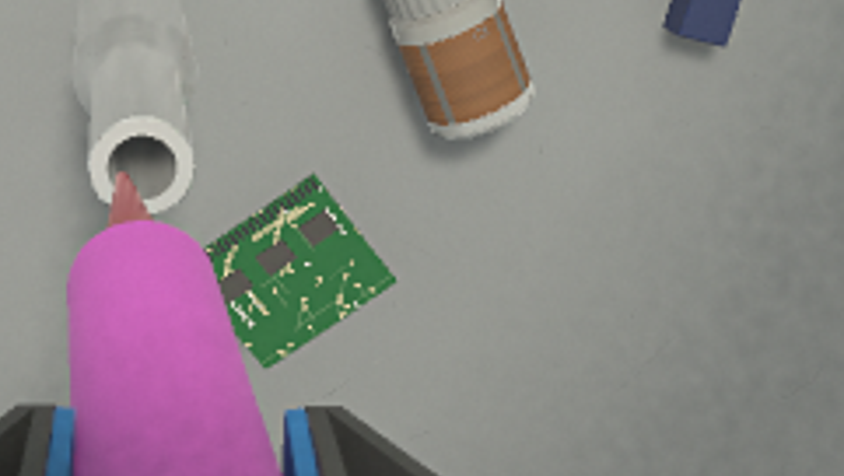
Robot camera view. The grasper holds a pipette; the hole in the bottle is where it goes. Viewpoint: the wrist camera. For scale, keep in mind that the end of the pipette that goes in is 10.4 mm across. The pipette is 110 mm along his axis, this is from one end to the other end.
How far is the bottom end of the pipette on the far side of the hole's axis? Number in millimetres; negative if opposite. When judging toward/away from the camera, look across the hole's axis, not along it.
-2.4
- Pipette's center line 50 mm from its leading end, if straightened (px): (127, 315)
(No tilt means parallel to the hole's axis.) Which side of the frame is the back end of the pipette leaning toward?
Right
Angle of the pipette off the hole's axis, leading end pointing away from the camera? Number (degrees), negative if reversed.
2
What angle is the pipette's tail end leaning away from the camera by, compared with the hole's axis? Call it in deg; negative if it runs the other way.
-2
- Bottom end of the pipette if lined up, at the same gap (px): (144, 192)
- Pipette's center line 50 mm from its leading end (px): (143, 301)
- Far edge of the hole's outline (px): (143, 199)
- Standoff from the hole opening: 11.7 mm
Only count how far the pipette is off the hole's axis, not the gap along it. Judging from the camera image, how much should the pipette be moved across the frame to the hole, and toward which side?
3.1 mm toward the right
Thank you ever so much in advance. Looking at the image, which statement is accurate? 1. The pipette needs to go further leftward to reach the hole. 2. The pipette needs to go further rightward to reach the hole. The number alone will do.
2
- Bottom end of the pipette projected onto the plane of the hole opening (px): (121, 154)
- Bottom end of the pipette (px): (122, 178)
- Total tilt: 3°
